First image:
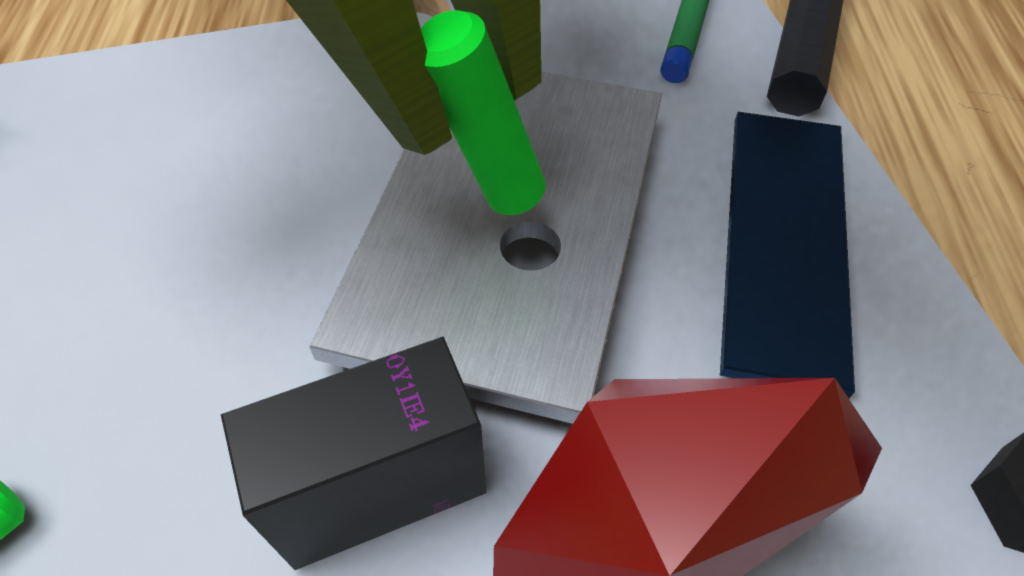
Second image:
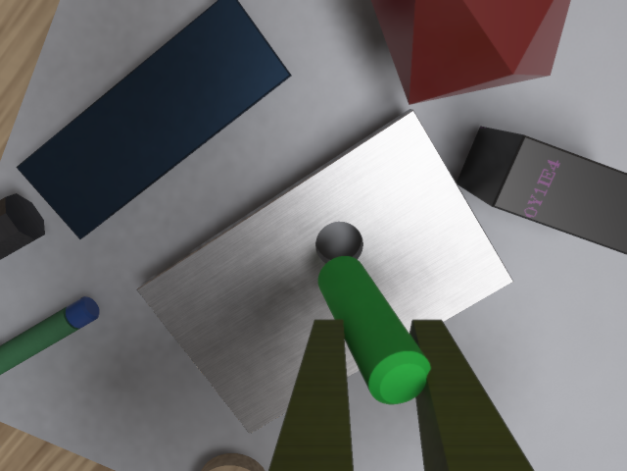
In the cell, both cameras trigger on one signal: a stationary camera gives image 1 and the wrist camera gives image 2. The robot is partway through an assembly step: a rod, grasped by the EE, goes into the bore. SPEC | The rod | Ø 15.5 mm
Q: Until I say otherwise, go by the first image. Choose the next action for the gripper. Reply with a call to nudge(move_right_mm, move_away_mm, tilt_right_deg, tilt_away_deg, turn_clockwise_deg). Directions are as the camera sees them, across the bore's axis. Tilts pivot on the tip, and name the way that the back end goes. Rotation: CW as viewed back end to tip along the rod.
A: nudge(3.6, -4.4, 16, 2, 0)
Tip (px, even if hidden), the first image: x=518, y=195
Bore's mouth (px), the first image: x=530, y=245
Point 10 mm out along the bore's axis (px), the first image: x=531, y=221
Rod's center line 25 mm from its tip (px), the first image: x=487, y=127
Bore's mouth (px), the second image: x=339, y=244
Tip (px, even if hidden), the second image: x=339, y=275
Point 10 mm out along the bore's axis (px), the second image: x=340, y=253
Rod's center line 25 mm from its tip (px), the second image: x=364, y=317
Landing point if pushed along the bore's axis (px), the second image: x=337, y=260
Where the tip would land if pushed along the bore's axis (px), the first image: x=517, y=232
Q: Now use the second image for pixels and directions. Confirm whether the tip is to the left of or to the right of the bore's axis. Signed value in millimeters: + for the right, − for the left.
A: -1.4
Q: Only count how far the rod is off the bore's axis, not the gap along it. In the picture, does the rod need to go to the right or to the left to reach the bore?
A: It needs to go to the right.
